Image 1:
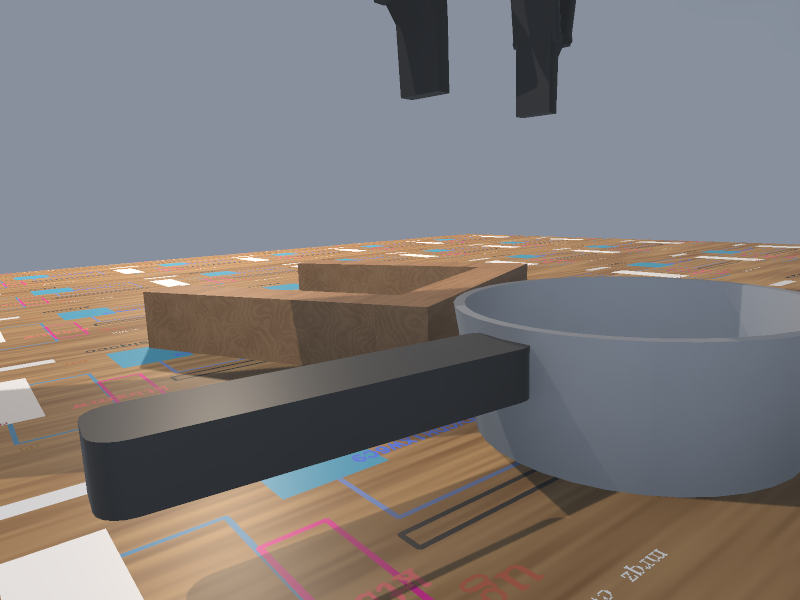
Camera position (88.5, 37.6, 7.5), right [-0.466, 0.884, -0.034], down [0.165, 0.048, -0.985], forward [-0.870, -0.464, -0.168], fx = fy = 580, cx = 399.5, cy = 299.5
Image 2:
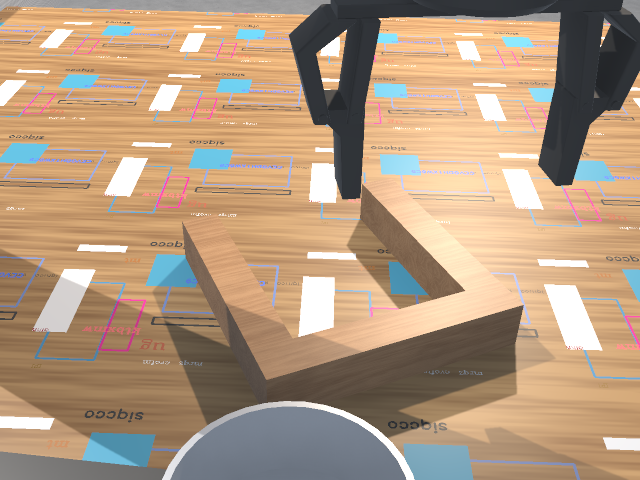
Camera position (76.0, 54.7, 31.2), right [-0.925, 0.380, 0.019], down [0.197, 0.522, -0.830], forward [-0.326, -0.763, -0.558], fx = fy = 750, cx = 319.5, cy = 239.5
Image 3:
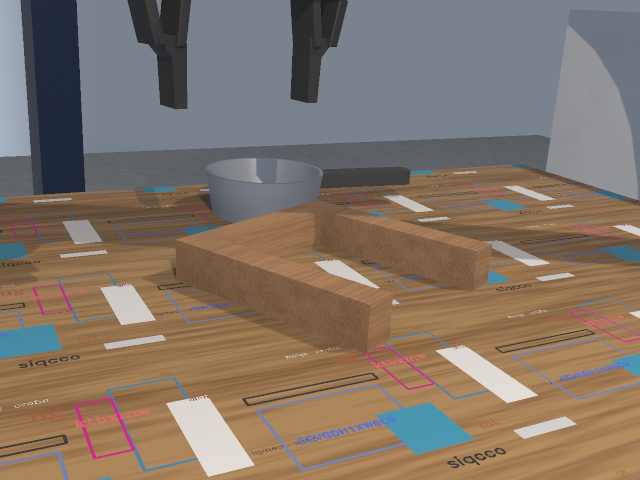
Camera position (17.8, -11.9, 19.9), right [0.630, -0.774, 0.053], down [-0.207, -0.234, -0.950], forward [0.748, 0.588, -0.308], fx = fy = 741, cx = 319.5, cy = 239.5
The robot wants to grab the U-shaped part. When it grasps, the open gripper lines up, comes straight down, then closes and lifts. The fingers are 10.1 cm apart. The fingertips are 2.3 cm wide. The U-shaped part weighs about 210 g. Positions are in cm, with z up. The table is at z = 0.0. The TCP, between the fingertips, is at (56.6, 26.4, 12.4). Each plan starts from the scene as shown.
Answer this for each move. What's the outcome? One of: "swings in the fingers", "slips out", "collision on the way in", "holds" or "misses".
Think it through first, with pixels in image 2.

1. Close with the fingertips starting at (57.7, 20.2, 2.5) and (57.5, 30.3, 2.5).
Open fingertips: (370, 273) and (453, 376)
Their height above the table: 2.5 cm
Way in: clear.
The fingers overlap it by 0.6 cm from their tips.
Width at the pads: 2.5 cm
Once gripped, the pads press on it head-on.
Weight: about 210 g
Center of mass: (351, 294), 5.6 cm horizontally from the middle of where it's gripped
The pads can hold that.
Answer: holds

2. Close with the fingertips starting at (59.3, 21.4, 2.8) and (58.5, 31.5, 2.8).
Open fingertips: (355, 285) and (449, 391)
Their height above the table: 2.8 cm
Way in: clear.
The fingers overlap it by 0.3 cm from their tips.
Width at the pads: 2.5 cm
Once gripped, the pads press on it head-on.
Weight: about 210 g
Center of mass: (351, 294), 5.4 cm horizontally from the middle of where it's gripped
The pads can hold that.
Answer: holds

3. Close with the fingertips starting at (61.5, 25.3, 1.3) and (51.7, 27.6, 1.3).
Open fingertips: (347, 351) and (511, 336)
Their height above the table: 1.3 cm
Way in: a finger hits the U-shaped part at (519, 301).
Answer: collision on the way in

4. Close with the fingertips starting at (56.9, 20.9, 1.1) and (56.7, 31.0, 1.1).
Open fingertips: (385, 293) and (469, 399)
Their height above the table: 1.1 cm
Way in: clear.
The fingers overlap it by 2.0 cm from their tips.
Width at the pads: 2.4 cm
Once gripped, the pads press on it head-on.
Weight: about 210 g
Center of mass: (351, 294), 5.7 cm horizontally from the middle of where it's gripped
The pads can hold that.
Answer: holds

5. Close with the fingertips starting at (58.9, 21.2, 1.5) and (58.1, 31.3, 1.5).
Open fingertips: (358, 299) and (450, 405)
Their height above the table: 1.5 cm
Way in: clear.
The fingers overlap it by 1.6 cm from their tips.
Width at the pads: 2.5 cm
Once gripped, the pads press on it head-on.
Weight: about 210 g
Center of mass: (351, 294), 5.5 cm horizontally from the middle of where it's gripped
The pads can hold that.
Answer: holds

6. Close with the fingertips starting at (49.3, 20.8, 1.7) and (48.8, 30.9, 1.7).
Open fingertips: (484, 261) and (587, 354)
Their height above the table: 1.7 cm
Way in: clear.
Between the pads: nothing. They close 0.5 cm to the side of it.
Answer: misses

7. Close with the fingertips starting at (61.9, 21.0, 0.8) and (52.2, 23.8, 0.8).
Open fingertips: (314, 316) and (470, 307)
Their height above the table: 0.8 cm
Way in: a finger hits the U-shaped part at (480, 289).
Answer: collision on the way in

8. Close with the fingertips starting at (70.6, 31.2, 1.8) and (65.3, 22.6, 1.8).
Open fingertips: (225, 469) and (270, 333)
Their height above the table: 1.8 cm
Way in: a finger hits the pan at (199, 433).
Answer: collision on the way in
